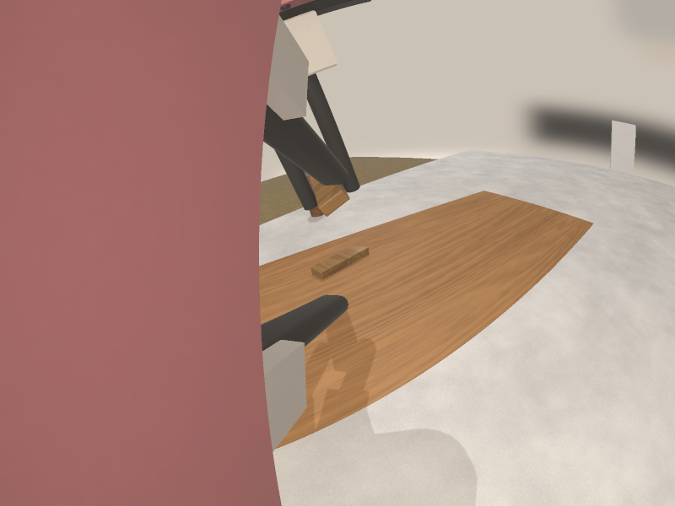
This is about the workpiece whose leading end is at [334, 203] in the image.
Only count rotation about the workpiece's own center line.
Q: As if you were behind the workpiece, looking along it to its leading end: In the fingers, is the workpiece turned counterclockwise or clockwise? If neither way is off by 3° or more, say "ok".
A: Clockwise
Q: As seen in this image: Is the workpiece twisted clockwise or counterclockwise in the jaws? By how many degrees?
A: 17° counterclockwise
